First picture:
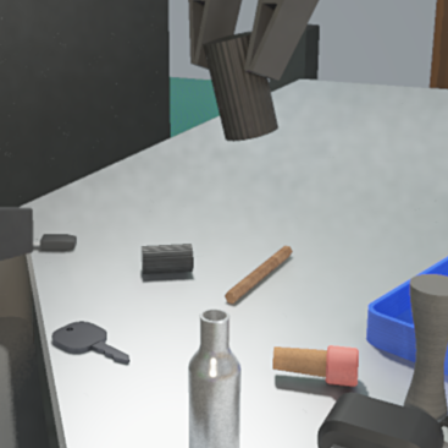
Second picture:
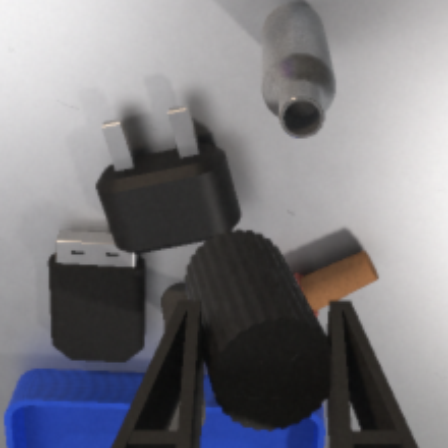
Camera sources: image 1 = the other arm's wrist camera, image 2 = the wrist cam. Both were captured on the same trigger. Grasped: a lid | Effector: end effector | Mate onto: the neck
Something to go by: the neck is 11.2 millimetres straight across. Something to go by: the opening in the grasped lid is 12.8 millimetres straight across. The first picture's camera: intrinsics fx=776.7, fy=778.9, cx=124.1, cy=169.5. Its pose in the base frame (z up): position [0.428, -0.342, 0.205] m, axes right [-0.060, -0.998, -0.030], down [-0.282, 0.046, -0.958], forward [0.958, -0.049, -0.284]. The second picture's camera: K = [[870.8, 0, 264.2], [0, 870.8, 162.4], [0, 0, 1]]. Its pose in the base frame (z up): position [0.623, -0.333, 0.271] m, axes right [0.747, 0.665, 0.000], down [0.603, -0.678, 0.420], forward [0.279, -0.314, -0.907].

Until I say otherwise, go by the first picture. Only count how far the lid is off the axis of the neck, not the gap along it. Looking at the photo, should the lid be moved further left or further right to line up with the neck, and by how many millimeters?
Further left, 12.1 mm
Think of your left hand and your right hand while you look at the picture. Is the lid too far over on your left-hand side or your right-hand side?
It's too far over on the right-hand side.
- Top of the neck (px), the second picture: x=302, y=118
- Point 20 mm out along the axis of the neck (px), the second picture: x=305, y=151
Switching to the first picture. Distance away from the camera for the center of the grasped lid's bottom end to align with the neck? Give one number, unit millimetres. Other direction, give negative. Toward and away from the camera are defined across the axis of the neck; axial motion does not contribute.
7.5
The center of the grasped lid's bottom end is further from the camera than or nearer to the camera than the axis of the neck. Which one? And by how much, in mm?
Nearer, 7.5 mm
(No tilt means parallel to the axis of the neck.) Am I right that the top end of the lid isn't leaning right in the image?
Yes
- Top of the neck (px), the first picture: x=214, y=315
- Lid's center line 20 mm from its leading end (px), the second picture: x=258, y=333
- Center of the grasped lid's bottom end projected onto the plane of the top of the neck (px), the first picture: x=248, y=326
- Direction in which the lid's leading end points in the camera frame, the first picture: [0.25, 0.94, 0.21]
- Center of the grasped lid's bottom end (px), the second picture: x=235, y=277
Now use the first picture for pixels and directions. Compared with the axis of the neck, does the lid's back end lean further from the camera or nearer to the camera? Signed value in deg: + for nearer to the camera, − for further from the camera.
-2
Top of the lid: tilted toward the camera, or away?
Away
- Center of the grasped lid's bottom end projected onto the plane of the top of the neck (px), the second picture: x=244, y=123
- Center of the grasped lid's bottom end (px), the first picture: x=251, y=133
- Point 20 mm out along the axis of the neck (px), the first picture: x=214, y=264
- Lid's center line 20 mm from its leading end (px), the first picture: x=238, y=74
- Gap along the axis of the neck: 70.2 mm
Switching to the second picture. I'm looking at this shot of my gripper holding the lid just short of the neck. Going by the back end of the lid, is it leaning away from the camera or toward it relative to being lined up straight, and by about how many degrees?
Toward the camera, 6°
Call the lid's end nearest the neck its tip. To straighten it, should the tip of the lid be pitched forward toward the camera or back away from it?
The tip should be pitched forward toward the camera.
